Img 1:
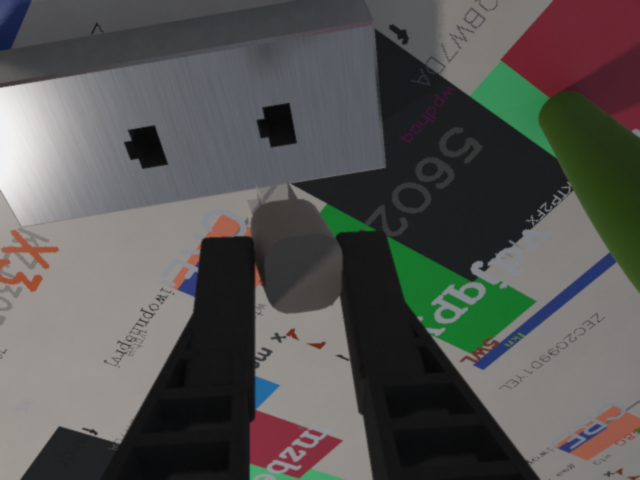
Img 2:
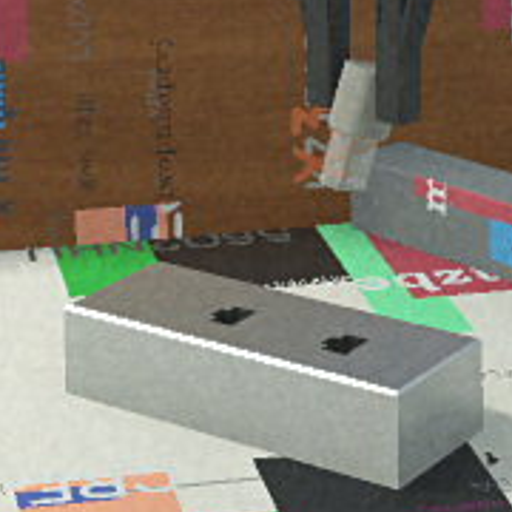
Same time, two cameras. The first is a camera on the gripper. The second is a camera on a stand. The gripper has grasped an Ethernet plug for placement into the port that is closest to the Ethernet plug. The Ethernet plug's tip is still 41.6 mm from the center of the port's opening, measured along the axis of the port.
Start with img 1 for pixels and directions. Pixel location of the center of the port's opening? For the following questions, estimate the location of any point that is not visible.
(279, 125)
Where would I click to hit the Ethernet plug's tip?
(273, 207)
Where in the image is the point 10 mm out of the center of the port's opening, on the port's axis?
(281, 144)
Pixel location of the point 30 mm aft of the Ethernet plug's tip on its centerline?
(301, 268)
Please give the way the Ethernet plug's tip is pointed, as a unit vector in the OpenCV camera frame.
[-0.23, -0.38, 0.90]
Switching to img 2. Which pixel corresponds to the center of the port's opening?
(345, 344)
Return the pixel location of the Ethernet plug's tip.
(341, 187)
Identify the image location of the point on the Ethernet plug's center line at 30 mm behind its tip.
(372, 77)
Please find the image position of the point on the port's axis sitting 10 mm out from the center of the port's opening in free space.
(345, 308)
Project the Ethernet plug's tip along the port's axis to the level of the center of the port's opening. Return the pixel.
(344, 338)
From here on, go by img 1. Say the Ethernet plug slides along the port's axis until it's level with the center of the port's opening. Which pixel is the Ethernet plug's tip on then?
(269, 117)
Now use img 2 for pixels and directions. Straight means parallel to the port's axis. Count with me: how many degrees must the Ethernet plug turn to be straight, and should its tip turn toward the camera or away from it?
6 degrees, away from the camera.
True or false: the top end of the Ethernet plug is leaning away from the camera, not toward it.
True
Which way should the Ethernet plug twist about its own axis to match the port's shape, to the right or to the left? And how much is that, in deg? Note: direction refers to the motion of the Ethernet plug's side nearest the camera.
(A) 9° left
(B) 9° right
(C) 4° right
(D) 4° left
B
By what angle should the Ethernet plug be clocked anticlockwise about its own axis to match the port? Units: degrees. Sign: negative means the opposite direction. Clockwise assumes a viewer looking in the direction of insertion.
9
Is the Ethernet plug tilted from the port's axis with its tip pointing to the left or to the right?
left
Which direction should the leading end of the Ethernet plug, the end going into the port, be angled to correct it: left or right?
right
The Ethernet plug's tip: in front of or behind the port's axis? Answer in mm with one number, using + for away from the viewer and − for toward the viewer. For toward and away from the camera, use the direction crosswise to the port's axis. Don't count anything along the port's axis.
4
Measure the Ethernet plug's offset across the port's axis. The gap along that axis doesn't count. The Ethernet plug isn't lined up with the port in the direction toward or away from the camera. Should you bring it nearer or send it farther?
Nearer
